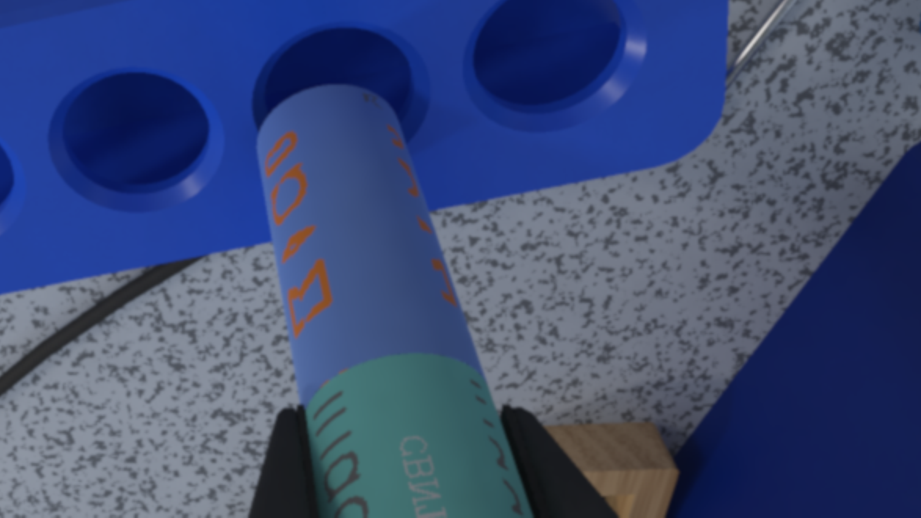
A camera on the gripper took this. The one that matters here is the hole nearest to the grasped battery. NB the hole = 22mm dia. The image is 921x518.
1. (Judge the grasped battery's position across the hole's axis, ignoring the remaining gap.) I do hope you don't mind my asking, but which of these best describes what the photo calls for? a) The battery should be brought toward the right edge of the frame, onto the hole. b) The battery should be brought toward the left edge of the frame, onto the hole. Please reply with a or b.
a
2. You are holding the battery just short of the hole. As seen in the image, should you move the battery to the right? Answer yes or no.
Yes
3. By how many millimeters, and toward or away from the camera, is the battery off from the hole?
5.3 mm away from the camera.
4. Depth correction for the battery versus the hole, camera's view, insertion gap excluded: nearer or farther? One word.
nearer
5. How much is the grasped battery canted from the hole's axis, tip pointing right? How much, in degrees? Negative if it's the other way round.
-0.6
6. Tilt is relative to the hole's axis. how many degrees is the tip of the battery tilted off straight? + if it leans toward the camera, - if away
+6.4°
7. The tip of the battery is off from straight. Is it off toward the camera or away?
toward
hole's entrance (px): x=341, y=100
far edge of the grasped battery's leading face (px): x=340, y=189
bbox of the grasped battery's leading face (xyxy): [256, 83, 398, 192]
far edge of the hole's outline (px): x=355, y=160
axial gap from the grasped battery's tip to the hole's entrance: 1.2 mm
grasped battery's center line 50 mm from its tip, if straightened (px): x=389, y=403
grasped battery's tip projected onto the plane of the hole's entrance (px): x=326, y=135
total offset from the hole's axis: 6.2 mm
